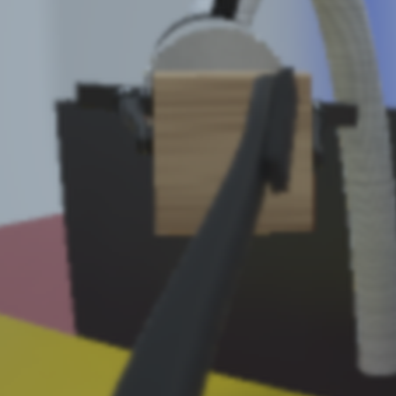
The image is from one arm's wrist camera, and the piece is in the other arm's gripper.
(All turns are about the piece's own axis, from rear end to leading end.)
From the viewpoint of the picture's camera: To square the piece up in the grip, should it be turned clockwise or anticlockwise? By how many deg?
clockwise, 5°
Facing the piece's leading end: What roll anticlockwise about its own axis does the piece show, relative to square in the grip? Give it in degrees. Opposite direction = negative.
5
